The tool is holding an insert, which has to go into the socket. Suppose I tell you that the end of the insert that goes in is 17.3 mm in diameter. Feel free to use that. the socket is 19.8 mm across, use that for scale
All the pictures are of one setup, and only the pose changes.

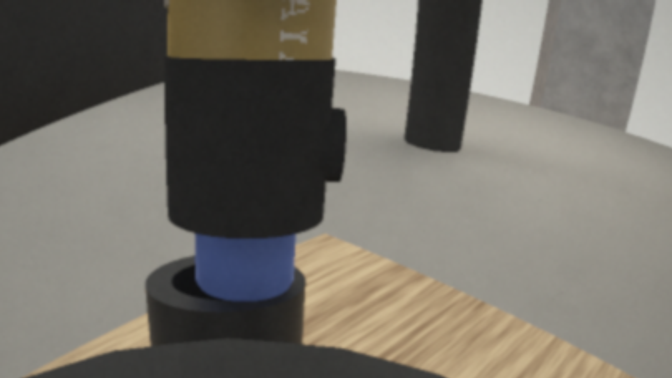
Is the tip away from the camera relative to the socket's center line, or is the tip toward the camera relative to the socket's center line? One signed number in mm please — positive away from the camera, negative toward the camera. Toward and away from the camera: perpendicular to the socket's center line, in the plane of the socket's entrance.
-3

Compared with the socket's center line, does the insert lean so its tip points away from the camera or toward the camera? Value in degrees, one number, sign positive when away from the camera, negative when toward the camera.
4

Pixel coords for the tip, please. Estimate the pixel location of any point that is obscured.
(244, 280)

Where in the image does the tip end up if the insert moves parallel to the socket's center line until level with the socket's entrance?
(244, 283)

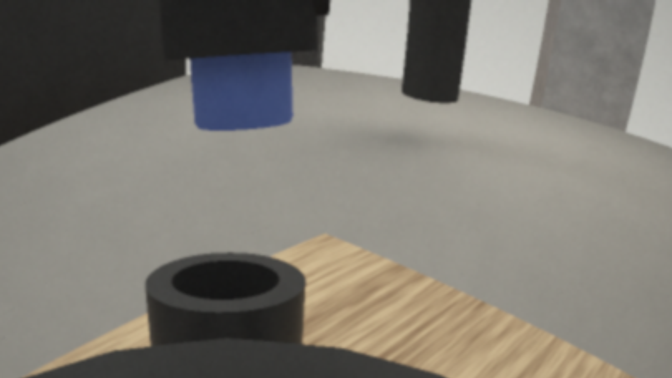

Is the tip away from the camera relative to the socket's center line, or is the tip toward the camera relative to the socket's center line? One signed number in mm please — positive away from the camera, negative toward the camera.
6

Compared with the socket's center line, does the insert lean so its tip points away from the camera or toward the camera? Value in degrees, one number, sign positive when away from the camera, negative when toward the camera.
2

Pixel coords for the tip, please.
(244, 123)

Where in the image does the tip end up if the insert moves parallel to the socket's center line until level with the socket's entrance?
(242, 266)
